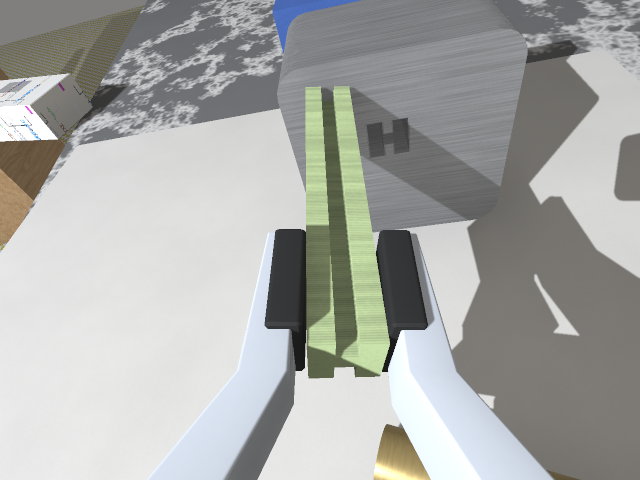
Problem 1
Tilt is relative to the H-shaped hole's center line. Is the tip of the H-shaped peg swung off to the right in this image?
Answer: No.
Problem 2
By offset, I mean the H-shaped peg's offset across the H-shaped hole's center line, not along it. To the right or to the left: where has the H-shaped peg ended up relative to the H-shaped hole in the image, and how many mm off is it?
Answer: To the left, 20.0 mm
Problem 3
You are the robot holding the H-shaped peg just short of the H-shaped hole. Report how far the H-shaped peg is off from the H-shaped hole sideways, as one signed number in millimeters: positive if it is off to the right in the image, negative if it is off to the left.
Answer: -20.0 mm
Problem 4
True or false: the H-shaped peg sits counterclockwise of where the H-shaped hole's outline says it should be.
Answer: False.
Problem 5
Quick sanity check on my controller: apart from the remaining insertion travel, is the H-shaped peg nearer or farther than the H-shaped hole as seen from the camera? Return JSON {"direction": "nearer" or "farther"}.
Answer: {"direction": "nearer"}
